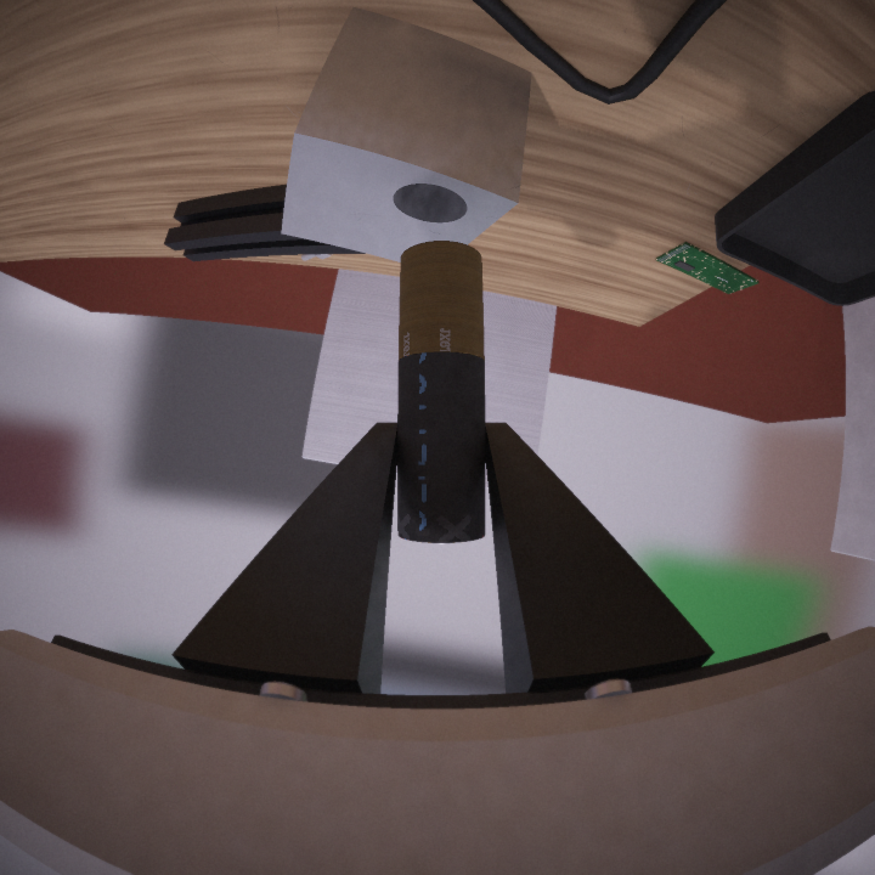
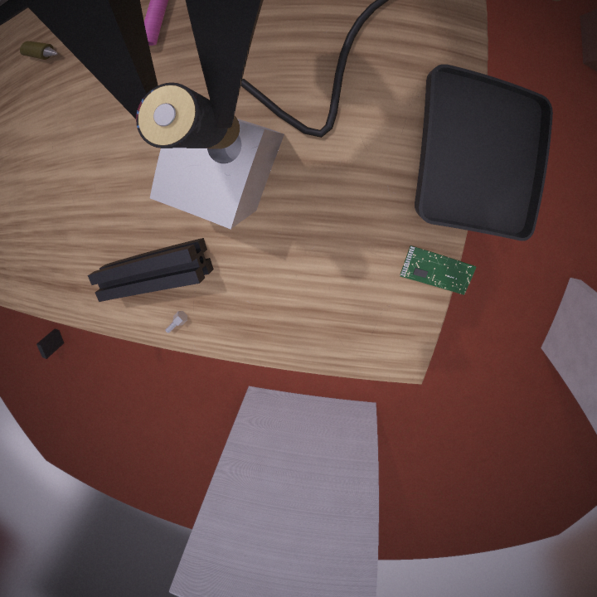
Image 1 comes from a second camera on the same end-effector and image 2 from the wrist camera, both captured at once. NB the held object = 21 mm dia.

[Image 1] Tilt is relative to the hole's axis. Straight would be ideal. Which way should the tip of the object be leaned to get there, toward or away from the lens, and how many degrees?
Toward the lens, 2°
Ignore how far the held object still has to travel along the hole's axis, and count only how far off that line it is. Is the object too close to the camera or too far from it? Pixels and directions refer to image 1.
Too close
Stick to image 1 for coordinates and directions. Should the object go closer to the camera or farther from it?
Farther
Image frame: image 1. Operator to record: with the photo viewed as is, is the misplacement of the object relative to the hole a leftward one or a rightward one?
Rightward
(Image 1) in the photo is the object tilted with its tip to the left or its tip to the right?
left
